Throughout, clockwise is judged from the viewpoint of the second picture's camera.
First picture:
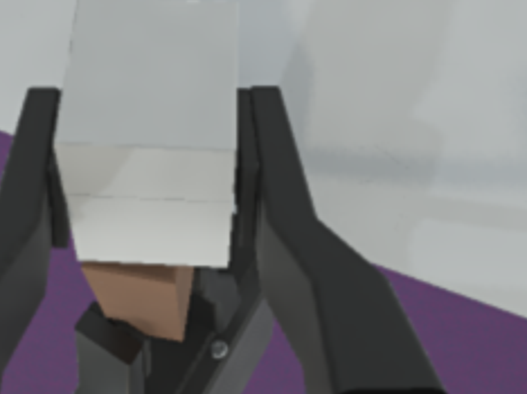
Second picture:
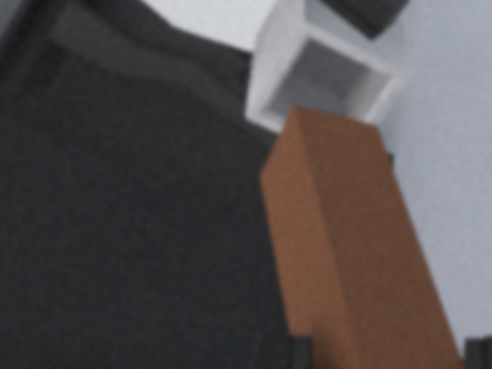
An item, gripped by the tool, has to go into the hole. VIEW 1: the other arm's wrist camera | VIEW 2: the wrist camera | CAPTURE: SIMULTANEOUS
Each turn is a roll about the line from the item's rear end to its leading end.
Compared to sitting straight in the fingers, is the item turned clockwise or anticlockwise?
Clockwise
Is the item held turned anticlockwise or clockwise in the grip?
Clockwise
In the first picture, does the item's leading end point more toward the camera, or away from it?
Toward
